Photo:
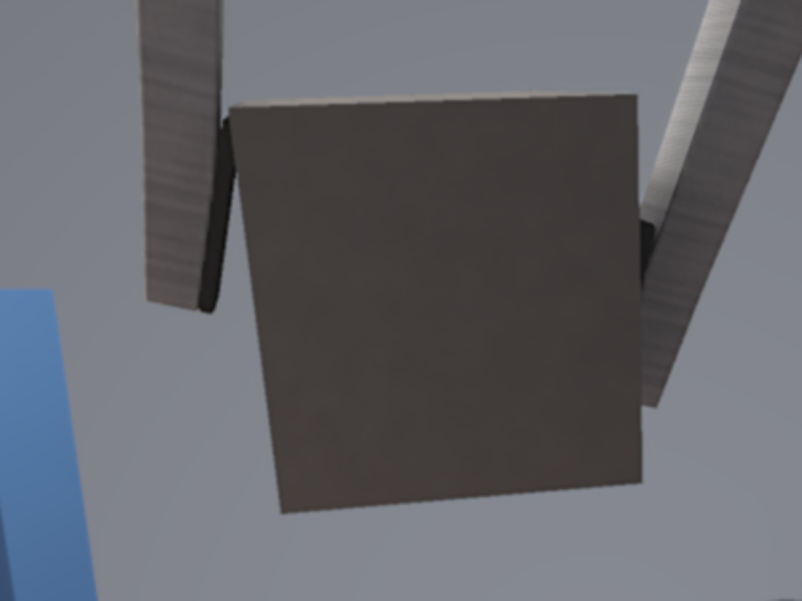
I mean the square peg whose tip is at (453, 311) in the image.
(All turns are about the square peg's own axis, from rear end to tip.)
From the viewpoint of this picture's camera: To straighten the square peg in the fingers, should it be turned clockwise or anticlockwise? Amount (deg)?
Clockwise, 16°
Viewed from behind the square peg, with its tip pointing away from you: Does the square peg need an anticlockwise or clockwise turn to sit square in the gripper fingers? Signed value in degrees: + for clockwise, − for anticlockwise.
-16
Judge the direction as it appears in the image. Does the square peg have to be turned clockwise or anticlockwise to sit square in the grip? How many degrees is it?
Clockwise, 16°
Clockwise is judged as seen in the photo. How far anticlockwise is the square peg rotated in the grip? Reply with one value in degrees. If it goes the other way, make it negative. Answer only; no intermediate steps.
16
